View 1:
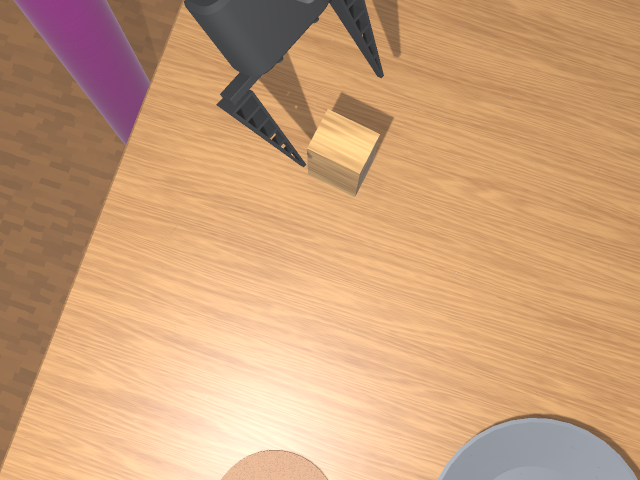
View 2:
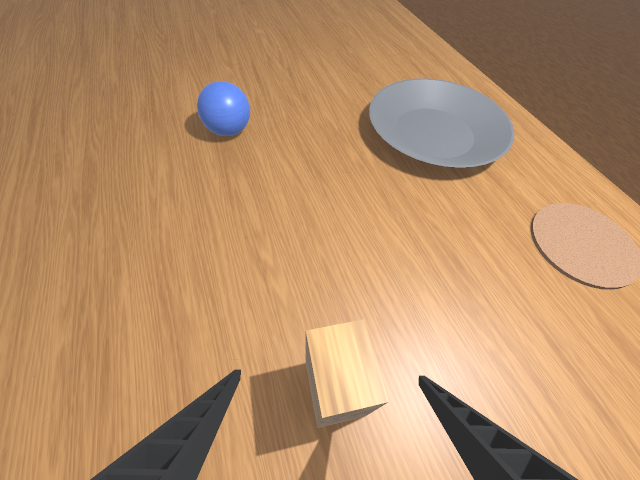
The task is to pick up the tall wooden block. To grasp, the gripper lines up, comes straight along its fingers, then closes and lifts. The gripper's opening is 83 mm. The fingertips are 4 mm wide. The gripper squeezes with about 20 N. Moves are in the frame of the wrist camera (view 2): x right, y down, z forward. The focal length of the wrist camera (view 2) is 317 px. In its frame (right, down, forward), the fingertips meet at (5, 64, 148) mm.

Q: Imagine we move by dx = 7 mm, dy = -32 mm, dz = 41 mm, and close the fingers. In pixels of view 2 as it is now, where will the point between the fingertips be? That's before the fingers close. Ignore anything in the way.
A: (339, 293)

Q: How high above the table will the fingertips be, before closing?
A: 71 mm

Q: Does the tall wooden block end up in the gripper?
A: No

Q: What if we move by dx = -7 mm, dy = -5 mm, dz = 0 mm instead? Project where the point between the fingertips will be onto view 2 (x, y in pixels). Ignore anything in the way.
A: (315, 367)

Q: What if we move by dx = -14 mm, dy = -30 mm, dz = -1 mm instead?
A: (299, 312)

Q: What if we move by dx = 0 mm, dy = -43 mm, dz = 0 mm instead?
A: (330, 285)

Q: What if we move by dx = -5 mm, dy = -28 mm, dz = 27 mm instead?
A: (318, 305)

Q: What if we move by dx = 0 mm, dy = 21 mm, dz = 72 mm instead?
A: (326, 362)

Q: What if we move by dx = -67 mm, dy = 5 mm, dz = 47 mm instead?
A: (218, 352)

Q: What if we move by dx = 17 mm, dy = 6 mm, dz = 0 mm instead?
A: (366, 390)

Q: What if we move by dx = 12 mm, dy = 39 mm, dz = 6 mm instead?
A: (353, 452)
